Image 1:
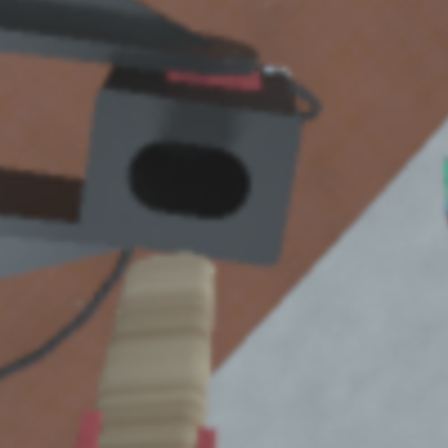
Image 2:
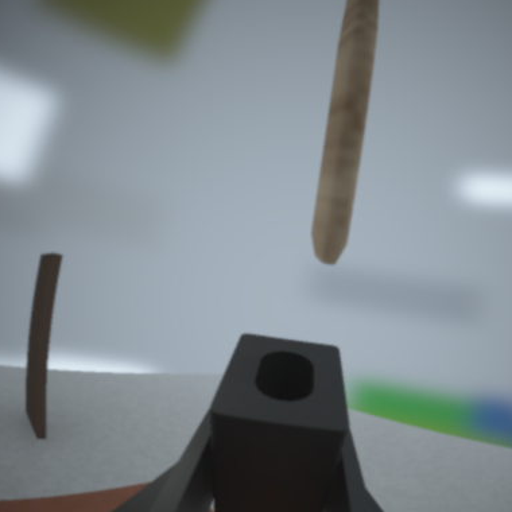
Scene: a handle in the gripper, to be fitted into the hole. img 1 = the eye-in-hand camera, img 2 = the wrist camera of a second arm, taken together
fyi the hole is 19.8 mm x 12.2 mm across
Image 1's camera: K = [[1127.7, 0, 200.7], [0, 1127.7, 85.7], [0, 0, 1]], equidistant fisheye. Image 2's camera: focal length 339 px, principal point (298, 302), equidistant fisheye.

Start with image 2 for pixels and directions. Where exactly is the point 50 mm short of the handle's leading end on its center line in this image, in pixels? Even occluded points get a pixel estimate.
(360, 7)
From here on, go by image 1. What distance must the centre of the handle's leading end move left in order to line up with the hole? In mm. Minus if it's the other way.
-0.8
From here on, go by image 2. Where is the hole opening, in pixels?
(285, 373)
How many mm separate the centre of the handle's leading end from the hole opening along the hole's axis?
26.0 mm
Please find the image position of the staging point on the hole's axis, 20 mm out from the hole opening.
(298, 285)
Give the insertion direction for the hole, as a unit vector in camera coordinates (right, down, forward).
[-0.13, 0.93, 0.35]
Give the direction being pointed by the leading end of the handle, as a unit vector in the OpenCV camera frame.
[-0.13, 0.93, 0.34]
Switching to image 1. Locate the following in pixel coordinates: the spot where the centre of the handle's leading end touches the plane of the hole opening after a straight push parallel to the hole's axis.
(180, 204)
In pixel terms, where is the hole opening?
(188, 180)
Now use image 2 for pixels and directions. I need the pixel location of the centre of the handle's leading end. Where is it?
(324, 259)
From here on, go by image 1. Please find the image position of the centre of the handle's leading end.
(171, 263)
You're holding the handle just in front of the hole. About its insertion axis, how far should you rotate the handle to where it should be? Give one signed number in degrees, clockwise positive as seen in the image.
+14°
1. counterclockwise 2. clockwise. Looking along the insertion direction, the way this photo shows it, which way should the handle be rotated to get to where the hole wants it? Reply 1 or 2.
2
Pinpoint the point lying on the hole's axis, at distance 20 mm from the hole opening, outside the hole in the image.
(183, 222)
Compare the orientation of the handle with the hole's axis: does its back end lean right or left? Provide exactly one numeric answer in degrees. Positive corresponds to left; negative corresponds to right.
0
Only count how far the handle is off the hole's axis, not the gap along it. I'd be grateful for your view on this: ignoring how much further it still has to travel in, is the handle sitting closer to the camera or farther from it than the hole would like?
farther
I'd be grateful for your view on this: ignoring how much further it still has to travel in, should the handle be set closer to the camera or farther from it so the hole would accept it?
closer
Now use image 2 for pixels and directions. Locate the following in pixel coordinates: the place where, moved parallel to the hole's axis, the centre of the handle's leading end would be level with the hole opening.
(304, 378)
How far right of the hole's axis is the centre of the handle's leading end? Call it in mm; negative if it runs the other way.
4.2
